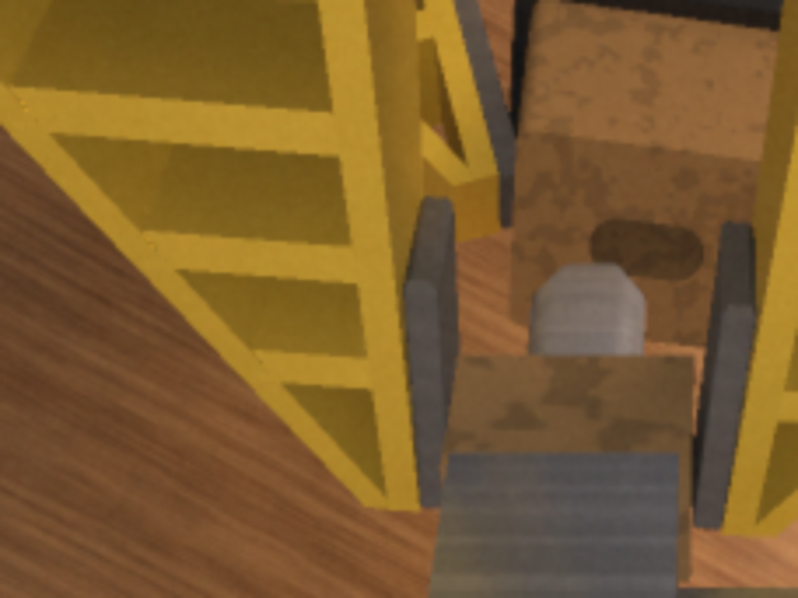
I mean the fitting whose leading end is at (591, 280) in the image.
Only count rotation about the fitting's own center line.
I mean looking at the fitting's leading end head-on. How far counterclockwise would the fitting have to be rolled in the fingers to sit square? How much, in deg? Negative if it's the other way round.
5.8
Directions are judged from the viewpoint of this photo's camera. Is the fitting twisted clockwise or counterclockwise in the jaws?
Counterclockwise
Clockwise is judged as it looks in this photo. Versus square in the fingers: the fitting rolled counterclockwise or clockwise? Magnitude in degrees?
Counterclockwise, 5.8°
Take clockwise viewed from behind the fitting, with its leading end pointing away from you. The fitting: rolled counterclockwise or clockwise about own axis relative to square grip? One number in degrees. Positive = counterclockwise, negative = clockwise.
5.8
